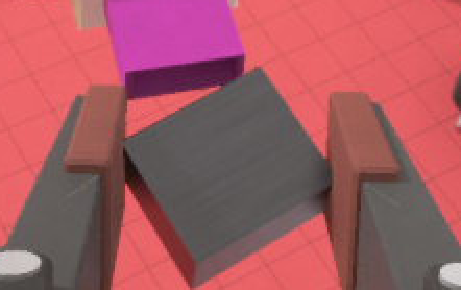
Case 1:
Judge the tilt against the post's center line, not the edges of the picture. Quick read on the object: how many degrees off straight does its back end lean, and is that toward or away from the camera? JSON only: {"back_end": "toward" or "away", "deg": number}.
{"back_end": "away", "deg": 17}
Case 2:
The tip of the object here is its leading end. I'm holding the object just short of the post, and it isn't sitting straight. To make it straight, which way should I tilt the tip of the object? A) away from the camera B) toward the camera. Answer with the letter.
A
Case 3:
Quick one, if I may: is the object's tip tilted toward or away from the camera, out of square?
Toward
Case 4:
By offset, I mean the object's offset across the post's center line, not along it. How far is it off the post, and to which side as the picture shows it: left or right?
0.9 mm to the left
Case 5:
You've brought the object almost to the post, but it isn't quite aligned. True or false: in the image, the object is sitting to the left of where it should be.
True
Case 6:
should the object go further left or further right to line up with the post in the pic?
further right
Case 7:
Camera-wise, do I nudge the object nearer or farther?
nearer
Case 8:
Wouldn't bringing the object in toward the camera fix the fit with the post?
Yes
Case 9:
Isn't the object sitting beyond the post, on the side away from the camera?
Yes
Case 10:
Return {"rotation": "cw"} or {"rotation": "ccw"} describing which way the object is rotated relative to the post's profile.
{"rotation": "ccw"}
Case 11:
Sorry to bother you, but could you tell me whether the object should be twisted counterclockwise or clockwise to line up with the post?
Clockwise
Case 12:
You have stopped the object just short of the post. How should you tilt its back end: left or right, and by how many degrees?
Left, 17°
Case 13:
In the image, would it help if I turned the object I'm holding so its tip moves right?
Yes
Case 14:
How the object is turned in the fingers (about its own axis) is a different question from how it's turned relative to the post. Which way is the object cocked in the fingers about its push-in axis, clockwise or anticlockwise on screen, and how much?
clockwise, 3°
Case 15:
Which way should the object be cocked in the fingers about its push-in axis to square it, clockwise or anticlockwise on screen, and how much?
anticlockwise, 3°
